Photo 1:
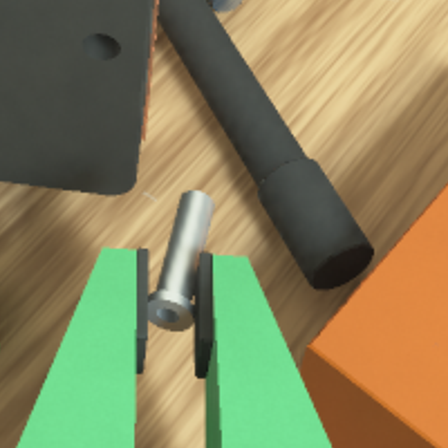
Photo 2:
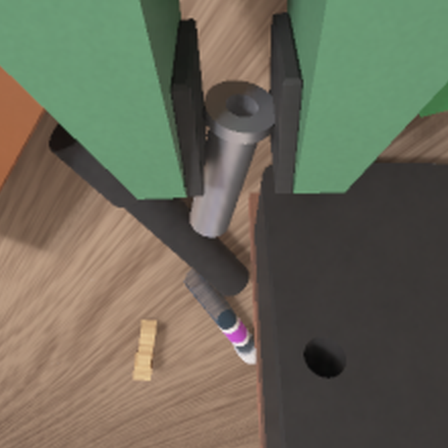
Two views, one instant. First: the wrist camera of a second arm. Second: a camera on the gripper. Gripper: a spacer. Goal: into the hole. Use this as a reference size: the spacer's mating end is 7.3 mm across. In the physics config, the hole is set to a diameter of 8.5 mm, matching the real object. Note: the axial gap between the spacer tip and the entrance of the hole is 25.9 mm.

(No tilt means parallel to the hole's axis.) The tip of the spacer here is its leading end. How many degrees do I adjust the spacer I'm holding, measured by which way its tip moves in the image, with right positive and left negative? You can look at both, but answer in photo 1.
-8°

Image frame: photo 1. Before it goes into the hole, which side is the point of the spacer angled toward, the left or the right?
It's angled toward the right.

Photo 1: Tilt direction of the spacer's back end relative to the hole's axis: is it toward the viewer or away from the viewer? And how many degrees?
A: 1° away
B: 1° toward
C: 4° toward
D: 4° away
C

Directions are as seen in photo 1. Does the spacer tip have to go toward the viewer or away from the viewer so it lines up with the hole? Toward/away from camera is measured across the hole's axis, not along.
toward

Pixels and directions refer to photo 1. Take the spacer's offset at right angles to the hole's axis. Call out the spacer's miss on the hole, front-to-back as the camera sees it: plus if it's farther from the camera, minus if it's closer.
+14.6 mm

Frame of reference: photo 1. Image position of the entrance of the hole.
[101, 47]

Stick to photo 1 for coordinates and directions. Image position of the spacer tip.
[197, 202]

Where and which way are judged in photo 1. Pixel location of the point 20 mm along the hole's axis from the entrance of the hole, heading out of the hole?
[89, 121]

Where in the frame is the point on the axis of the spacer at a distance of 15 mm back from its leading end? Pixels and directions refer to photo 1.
[182, 261]

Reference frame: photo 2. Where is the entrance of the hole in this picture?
[324, 356]

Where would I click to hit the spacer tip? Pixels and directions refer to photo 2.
[210, 219]

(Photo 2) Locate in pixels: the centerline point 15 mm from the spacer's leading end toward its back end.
[224, 167]

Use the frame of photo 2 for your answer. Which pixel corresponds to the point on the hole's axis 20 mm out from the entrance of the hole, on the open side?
[349, 313]

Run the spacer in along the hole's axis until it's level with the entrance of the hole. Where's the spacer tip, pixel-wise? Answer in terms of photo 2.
[209, 288]

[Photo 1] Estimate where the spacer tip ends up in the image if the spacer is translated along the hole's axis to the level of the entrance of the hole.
[204, 103]

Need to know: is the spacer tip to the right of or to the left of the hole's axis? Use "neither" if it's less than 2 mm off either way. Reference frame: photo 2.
left
